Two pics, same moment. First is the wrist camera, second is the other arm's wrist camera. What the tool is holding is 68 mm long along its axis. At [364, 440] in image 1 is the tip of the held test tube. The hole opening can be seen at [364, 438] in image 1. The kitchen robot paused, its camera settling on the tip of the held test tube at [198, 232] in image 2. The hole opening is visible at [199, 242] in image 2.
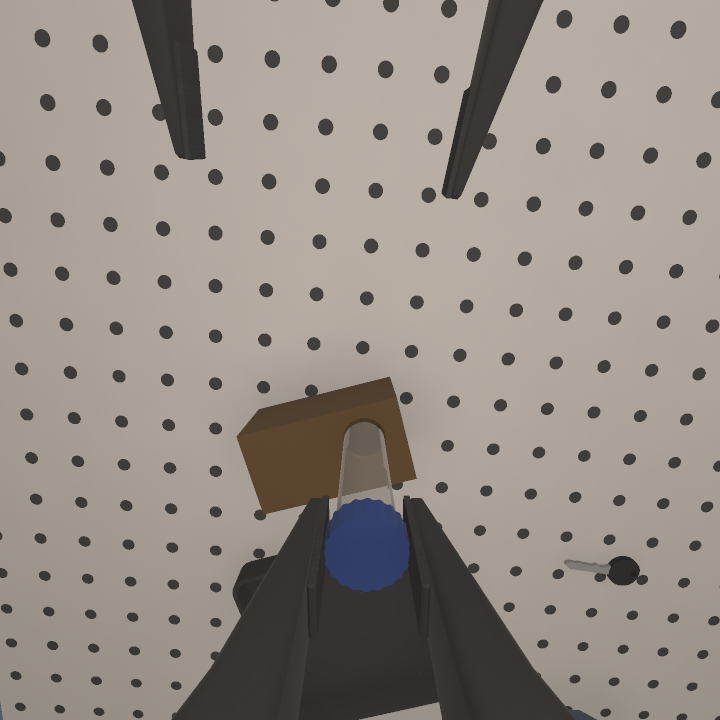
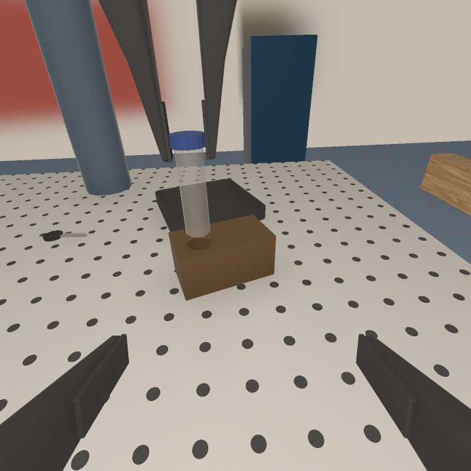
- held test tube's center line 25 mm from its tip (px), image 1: [364, 469]
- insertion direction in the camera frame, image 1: [0.00, -0.20, 0.98]
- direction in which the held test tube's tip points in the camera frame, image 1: [0.00, -0.20, 0.98]
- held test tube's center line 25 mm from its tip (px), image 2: [194, 200]
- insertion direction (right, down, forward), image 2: [0.03, 0.86, 0.51]
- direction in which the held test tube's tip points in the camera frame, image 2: [0.03, 0.86, 0.51]
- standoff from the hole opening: 12.1 mm
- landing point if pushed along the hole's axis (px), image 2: [200, 246]
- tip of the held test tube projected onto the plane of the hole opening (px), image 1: [363, 429]
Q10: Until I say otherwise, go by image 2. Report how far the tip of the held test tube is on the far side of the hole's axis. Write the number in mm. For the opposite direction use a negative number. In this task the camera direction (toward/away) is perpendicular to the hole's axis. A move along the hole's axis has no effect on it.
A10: -4.7
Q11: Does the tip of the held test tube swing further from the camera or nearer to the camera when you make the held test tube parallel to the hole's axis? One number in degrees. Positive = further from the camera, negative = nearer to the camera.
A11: 0
